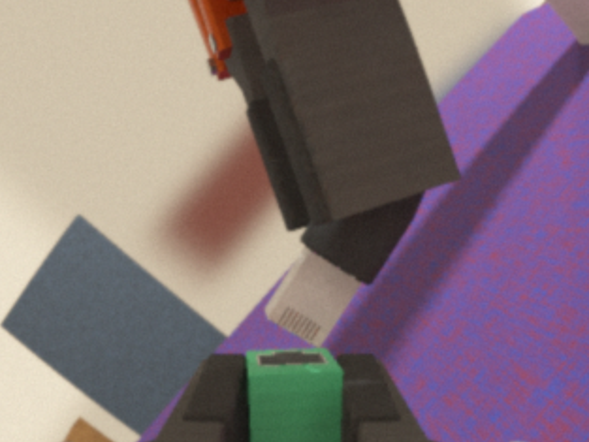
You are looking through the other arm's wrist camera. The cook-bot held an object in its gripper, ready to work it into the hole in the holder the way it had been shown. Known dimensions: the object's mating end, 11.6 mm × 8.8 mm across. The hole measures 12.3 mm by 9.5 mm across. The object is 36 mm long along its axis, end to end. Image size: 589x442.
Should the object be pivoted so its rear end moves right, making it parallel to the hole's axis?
No
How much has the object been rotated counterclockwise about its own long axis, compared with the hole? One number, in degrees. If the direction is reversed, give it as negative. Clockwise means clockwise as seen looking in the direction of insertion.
2
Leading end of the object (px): (291, 329)
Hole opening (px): (291, 359)
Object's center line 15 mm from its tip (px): (333, 263)
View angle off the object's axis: 80 deg
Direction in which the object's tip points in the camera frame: [-0.54, 0.83, 0.14]
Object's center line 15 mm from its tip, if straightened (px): (290, 250)
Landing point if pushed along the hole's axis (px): (291, 359)
